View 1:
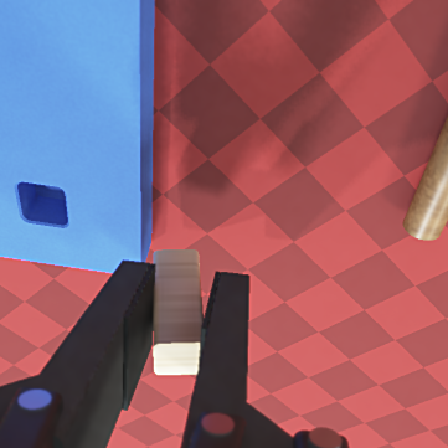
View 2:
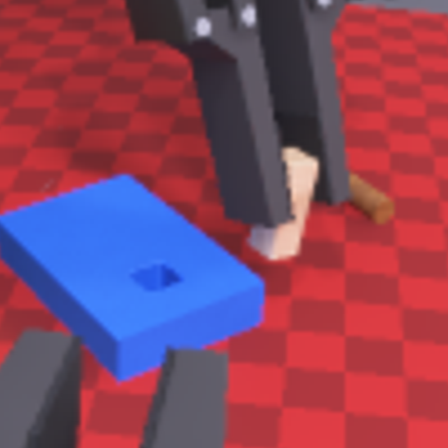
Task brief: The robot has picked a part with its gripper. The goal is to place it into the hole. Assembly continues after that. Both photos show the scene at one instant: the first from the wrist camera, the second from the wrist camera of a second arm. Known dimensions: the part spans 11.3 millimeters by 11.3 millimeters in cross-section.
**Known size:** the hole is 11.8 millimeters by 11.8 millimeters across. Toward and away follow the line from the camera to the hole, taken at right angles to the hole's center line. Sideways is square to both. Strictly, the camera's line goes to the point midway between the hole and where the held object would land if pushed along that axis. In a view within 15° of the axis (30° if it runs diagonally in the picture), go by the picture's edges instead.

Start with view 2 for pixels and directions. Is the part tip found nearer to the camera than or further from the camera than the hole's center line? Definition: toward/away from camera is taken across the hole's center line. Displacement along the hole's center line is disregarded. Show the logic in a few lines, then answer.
View 2: tip at (272, 248), hole at (155, 275)
View 1: tip at (176, 266), hole at (42, 205)
Let g be the gap along the axis, d the offset away from view 2's camera, and s the offset to the right in view 2
s ≈ 33.8 mm
In view 2 it looks 8.2 mm out along the axis: 0.82 g + 0.57 d - 0.04 s = 8.2
In view 1 it looks -2.3 mm out along the axis: 0.68 g - 0.72 d + 0.12 s = -2.3
Solving: g = 3.3 mm, d = 12.0 mm
Answer: Further
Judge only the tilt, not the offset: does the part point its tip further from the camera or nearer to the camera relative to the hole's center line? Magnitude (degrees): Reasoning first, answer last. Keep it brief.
If it were straight, the part would be seen about 57° from end-on
It's seen about 64° from end-on
Its rear end leans 64 - 57 = 7° further from the camera, so its tip points nearer to the camera
Answer: 7° nearer
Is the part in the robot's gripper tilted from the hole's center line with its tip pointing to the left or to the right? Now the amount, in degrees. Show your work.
Tip at (272, 248)
20 mm back along its center line: (287, 187)
If it were straight, that would be at (276, 189)
The difference has a component of 10.8 px to the right
At about 3.48 px/mm, that's 10.8 / 3.48 = 3.1 mm
Its rear end leans asin(3.1 / 20) = 9° that way, so its tip points to the left
Answer: 9° left
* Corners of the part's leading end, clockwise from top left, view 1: (153, 249), (198, 249), (197, 281), (154, 282)
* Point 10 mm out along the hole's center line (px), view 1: (29, 231)
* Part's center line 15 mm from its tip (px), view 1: (177, 309)
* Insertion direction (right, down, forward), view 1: [0.12, -0.72, 0.69]
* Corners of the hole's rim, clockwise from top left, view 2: (127, 272), (161, 260), (184, 279), (149, 292)
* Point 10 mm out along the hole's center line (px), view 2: (155, 247)
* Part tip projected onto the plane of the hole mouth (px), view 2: (271, 257)
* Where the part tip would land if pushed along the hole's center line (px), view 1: (178, 257)
